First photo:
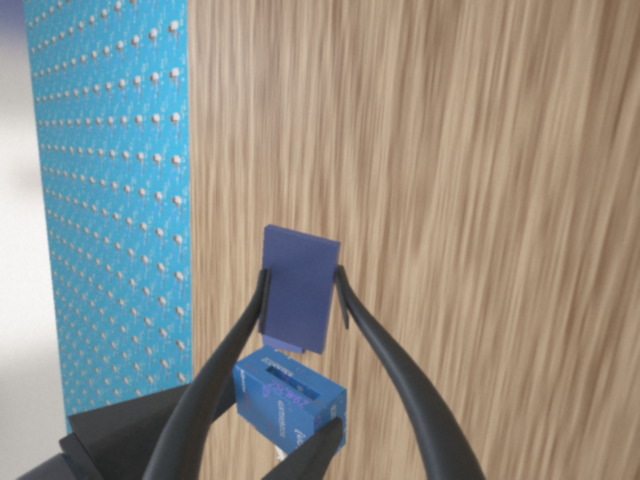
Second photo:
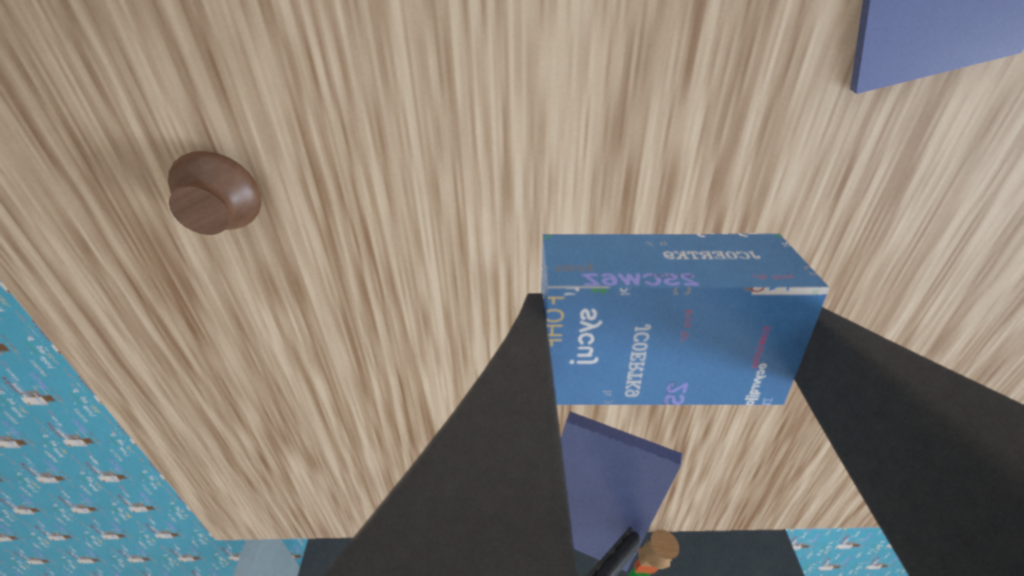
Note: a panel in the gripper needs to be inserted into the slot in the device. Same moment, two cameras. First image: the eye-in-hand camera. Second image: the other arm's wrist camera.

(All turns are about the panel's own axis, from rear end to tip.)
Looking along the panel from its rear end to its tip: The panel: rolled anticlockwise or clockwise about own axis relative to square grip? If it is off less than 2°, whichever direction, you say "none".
clockwise
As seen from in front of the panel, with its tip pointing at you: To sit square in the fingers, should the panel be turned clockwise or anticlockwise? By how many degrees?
25° clockwise
